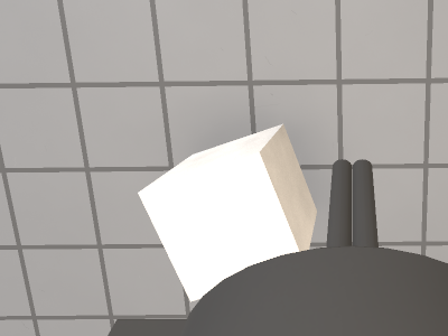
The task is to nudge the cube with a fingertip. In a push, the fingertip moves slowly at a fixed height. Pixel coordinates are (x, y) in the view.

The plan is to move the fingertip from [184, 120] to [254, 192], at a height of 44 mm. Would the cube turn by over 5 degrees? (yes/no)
yes
